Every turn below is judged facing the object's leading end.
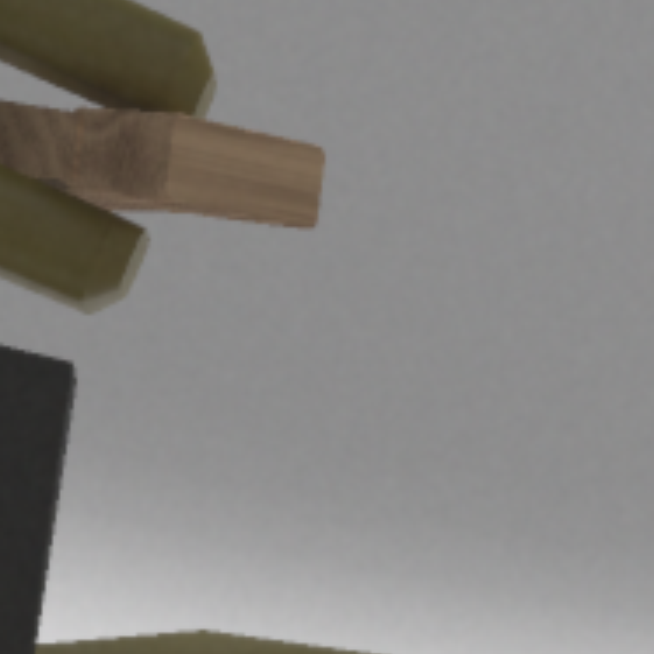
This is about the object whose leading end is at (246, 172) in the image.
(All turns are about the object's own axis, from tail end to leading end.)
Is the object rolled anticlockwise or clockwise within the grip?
anticlockwise
